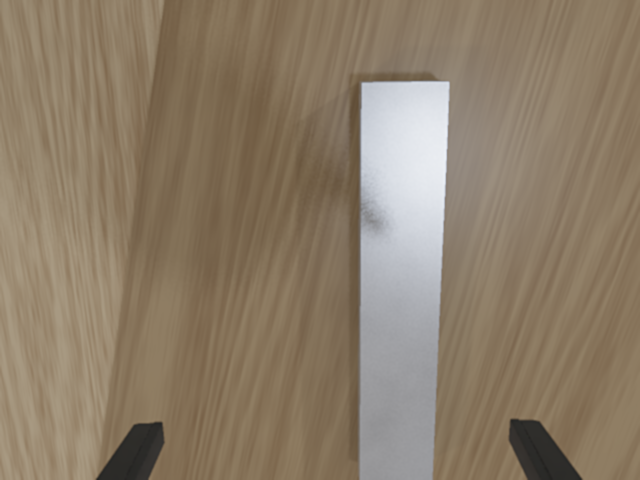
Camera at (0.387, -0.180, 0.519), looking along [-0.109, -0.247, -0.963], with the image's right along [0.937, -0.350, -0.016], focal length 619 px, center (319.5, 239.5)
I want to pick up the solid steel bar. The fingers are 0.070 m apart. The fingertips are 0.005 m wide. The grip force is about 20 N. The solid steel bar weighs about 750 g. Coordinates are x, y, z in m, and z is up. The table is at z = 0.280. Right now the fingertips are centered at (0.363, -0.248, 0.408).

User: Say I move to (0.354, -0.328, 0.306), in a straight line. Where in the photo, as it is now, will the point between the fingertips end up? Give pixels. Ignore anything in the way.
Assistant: (380, 458)

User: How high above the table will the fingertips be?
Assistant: 0.026 m

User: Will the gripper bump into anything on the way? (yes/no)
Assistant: no
